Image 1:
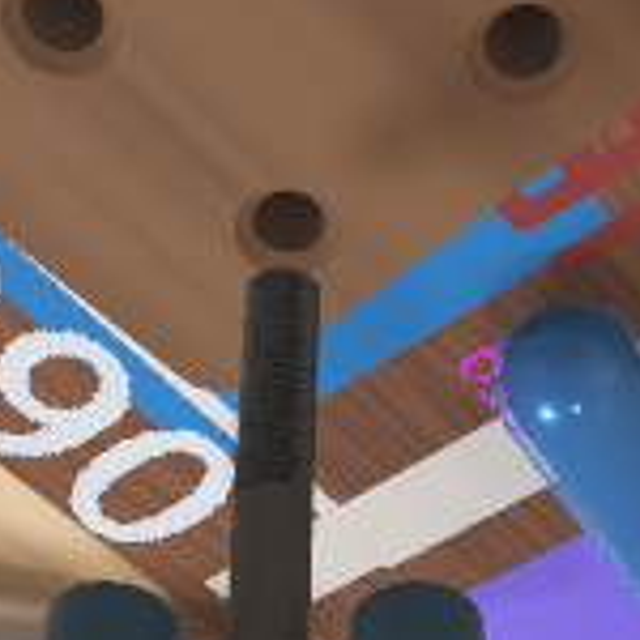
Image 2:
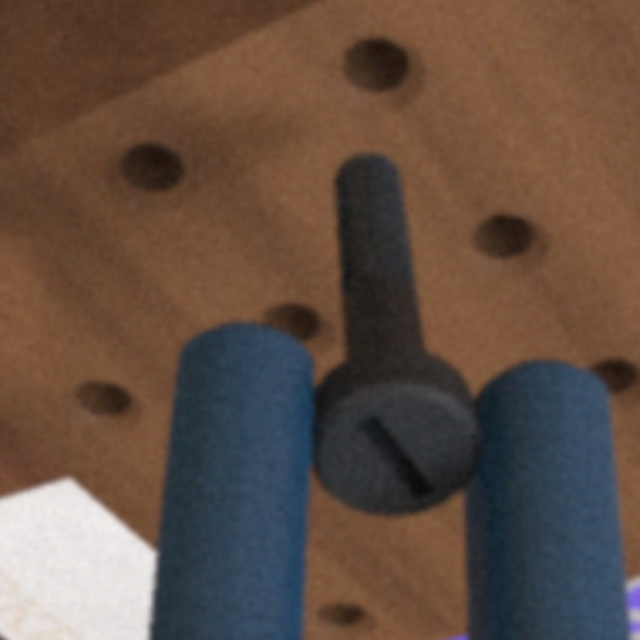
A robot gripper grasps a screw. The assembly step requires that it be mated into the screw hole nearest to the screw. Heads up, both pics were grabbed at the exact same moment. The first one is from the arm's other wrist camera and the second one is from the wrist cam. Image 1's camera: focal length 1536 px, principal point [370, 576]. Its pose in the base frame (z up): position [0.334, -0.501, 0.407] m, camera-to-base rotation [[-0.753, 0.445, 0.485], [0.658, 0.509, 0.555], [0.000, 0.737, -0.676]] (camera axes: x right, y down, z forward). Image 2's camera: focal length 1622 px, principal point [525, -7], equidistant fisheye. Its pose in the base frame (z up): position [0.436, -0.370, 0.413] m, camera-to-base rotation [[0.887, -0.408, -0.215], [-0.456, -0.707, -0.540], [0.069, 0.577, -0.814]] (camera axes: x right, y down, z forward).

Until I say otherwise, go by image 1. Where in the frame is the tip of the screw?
[283, 289]

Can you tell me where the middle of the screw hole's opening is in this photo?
[288, 232]

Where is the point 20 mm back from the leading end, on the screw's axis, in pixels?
[273, 507]

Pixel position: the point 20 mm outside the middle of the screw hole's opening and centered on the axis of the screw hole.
[278, 386]

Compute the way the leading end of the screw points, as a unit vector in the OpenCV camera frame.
[0.01, -0.88, 0.48]

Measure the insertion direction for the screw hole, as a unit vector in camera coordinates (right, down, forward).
[0.00, -0.74, 0.68]

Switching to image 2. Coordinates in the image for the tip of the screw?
[368, 181]

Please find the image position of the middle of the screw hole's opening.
[375, 75]

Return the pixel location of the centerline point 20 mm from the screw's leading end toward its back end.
[380, 308]

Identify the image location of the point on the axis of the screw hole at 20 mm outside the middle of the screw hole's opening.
[375, 228]

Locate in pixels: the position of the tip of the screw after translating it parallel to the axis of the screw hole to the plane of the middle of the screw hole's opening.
[368, 97]

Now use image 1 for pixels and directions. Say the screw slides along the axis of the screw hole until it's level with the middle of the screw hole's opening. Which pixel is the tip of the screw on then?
[288, 205]

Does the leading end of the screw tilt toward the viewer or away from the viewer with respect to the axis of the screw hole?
Toward

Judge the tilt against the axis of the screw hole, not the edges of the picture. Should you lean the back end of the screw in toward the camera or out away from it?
toward

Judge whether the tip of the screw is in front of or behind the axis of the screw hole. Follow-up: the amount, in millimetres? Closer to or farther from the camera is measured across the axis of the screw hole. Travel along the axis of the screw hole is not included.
3 mm in front

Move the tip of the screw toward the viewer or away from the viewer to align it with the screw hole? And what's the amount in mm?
3 mm away
